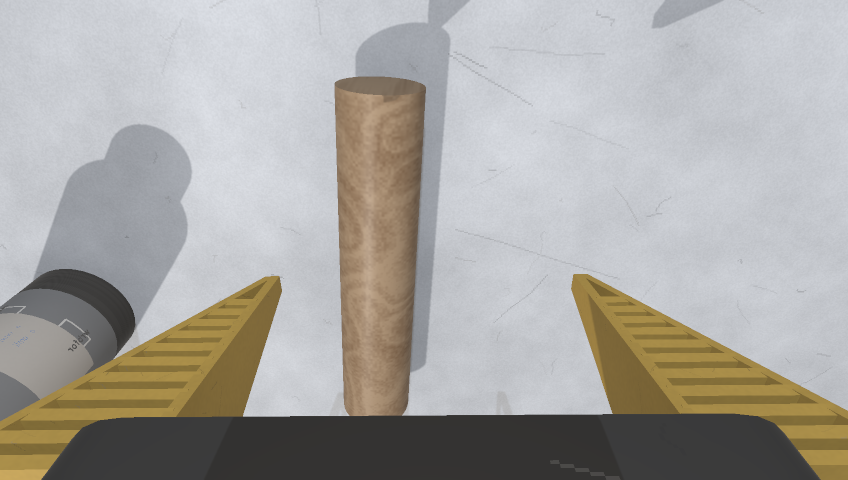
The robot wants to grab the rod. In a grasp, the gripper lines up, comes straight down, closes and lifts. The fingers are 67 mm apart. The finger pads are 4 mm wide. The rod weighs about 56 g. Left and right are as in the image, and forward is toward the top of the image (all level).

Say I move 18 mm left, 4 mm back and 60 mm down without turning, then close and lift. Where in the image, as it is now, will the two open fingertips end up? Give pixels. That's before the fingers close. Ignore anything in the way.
[275, 197] and [471, 195]

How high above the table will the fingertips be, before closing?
22 mm

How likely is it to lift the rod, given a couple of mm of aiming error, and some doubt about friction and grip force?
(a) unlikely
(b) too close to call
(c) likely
b

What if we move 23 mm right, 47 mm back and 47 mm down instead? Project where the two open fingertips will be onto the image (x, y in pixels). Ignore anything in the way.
[396, 320] and [582, 318]

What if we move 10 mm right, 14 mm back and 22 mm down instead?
[342, 284] and [579, 282]
